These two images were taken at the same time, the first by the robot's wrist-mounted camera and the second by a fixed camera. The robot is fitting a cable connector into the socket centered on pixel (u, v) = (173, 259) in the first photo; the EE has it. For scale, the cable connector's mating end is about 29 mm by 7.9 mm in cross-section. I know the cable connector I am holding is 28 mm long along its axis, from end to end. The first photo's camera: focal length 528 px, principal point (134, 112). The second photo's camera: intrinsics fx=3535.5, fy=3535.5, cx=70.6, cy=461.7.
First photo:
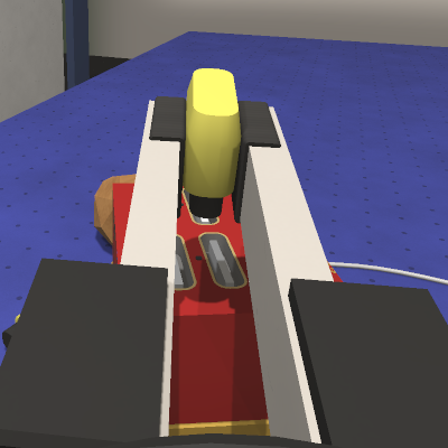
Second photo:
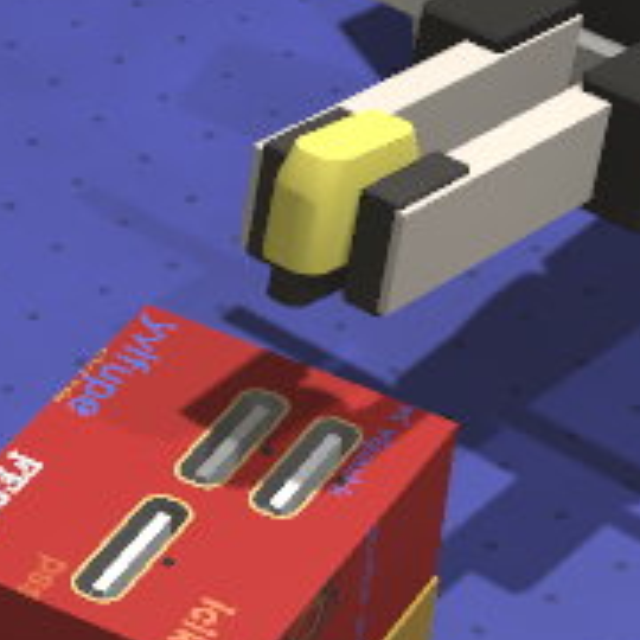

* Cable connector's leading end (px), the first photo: (204, 183)
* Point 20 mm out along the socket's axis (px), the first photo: (175, 199)
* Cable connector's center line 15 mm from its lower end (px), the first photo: (209, 135)
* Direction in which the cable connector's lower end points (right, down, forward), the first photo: [-0.02, 0.88, 0.47]
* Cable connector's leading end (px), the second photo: (326, 280)
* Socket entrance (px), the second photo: (306, 467)
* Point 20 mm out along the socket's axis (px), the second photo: (316, 377)
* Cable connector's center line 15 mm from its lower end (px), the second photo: (341, 202)
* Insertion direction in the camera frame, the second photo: [-0.04, 0.77, 0.63]
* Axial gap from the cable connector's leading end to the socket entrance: 30.7 mm
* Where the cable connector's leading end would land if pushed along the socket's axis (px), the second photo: (310, 419)
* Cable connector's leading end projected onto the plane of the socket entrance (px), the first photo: (199, 283)
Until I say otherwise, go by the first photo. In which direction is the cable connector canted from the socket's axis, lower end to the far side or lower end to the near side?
Far side
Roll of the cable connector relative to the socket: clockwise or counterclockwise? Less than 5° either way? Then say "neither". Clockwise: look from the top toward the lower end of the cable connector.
Clockwise
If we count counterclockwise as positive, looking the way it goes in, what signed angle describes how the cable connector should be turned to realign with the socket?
9°
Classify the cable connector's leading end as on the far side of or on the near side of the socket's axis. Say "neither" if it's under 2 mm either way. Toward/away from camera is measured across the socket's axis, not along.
Near side
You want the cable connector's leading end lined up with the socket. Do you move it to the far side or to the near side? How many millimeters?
Far side, 11.2 mm
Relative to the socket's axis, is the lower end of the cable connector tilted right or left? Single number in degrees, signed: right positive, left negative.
-2
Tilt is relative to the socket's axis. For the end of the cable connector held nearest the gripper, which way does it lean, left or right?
right
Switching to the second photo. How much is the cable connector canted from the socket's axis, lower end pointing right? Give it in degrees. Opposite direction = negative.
-4
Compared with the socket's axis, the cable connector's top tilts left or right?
Right
